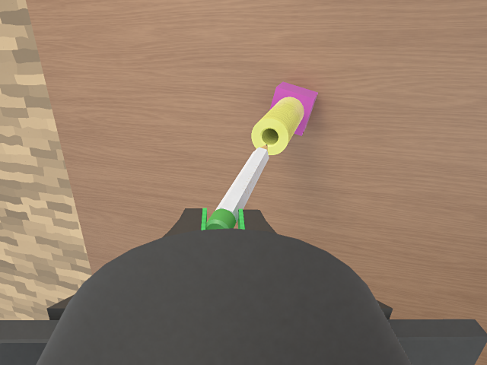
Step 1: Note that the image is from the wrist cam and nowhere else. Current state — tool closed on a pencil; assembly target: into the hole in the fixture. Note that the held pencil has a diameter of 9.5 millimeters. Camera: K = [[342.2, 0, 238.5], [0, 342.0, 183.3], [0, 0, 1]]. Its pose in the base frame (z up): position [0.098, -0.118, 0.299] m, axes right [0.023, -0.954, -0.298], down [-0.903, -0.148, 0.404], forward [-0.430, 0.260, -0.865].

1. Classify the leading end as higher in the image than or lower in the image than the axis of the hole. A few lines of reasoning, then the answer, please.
Leading end at (266, 145), hole at (269, 137)
Gap along the axis ≈ 7.6 mm
Pushed straight in, it lands at (269, 141)
Its miss has a component of 4.1 px down in the image
Scale that way ≈ 1.55 px/mm
Offset = 4.1 / 1.55 = 2.6 mm
Answer: Lower
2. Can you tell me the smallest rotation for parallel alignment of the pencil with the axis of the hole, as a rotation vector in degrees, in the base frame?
[-3, 0, 0]
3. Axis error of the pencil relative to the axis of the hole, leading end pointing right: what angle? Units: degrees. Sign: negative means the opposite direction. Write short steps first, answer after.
Leading end at (266, 145)
50 mm back along its center line: (247, 177)
If it were straight, that would be at (242, 177)
The difference has a component of 5.0 px right
At about 2.03 px/mm, that's 5.0 / 2.03 = 2.5 mm
Its tail end leans asin(2.5 / 50) = 3° that way, so its leading end points left
Answer: -3
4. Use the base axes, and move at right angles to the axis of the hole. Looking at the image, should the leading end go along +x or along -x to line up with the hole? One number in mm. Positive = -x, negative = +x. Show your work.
Move right ≈ 0.0 mm, along [0.02, -1.00, 0.00]
Move down in the image ≈ -2.6 mm, along [-1.00, -0.02, 0.00]
x: 0.0 × 0.02 + -2.6 × -1.0 = 2.6 mm
Answer: -2.6
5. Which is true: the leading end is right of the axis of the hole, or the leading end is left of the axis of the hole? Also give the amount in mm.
0.0 mm
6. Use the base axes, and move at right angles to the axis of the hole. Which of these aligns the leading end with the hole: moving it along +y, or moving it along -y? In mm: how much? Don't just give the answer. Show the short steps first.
Move right ≈ 0.0 mm, along [0.02, -1.00, 0.00]
Move down in the image ≈ -2.6 mm, along [-1.00, -0.02, 0.00]
y: 0.0 × -1.0 + -2.6 × -0.02 = 0.1 mm
Answer: 0.1 mm +y
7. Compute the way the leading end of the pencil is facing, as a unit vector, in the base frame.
[0.00, 0.05, -1.00]
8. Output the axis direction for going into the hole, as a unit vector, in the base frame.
[0.00, 0.00, -1.00]
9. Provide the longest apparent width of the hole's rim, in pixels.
17
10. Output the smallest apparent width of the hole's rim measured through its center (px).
16
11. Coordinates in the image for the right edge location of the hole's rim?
(278, 138)
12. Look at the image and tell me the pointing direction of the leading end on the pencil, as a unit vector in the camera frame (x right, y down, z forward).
[0.25, -0.41, 0.88]
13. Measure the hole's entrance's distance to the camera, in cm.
21.4 cm
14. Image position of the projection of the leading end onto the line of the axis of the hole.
(266, 140)
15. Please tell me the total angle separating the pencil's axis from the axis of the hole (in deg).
3
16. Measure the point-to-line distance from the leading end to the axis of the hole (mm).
2.6
